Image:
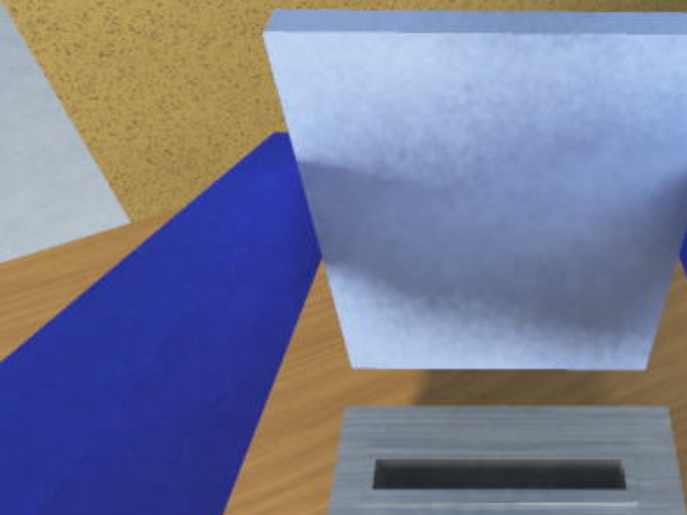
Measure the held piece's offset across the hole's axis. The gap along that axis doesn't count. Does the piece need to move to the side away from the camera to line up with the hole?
No
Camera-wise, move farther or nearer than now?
Nearer
